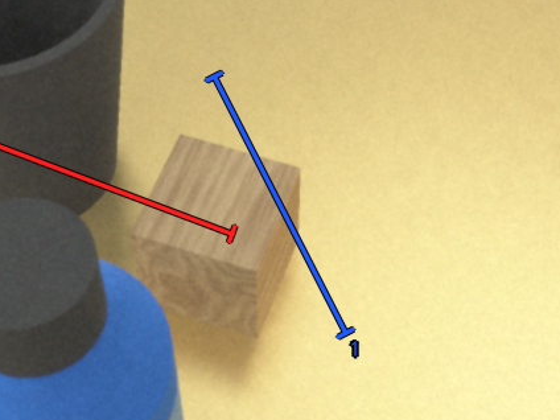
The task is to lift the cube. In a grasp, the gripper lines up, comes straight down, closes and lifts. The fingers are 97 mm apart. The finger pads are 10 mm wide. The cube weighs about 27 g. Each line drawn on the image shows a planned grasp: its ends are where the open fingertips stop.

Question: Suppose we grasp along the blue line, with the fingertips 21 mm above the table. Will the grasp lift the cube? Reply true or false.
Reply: false
